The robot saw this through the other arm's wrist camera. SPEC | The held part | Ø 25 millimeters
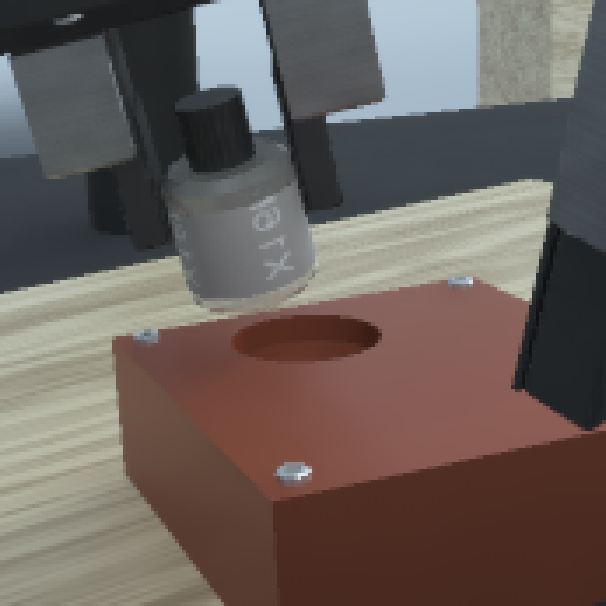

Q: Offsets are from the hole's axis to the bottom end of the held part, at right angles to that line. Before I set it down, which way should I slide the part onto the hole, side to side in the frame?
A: Right
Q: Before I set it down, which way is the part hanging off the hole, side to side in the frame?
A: Left
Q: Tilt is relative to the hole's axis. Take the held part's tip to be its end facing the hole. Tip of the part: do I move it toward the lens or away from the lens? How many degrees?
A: Toward the lens, 8.1°
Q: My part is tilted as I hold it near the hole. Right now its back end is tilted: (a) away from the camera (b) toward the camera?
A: b
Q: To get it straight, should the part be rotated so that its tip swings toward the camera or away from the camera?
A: Toward the camera
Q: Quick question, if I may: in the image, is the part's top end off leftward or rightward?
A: It is off 9.7° leftward.
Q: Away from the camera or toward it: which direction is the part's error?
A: Away from the camera.
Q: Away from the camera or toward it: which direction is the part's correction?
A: Toward the camera.
